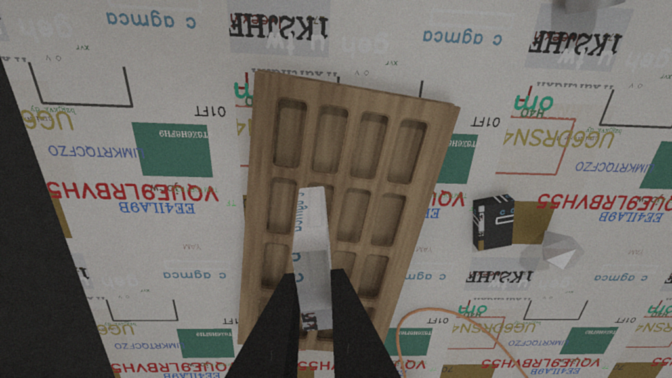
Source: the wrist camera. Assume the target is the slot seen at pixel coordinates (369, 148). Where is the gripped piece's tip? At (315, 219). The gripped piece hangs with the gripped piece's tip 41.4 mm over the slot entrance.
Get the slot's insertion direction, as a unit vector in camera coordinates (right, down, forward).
[-0.05, -0.43, 0.90]

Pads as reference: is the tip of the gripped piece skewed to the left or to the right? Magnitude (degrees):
1° left

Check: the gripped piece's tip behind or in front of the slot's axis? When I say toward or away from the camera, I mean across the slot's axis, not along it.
behind

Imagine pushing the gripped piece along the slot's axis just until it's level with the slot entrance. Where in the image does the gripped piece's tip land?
(315, 188)

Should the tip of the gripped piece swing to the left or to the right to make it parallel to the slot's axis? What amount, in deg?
1° right

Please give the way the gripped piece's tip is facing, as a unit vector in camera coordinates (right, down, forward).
[-0.06, -0.41, 0.91]

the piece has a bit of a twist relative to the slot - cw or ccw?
ccw

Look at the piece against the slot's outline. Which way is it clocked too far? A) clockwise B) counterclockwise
B
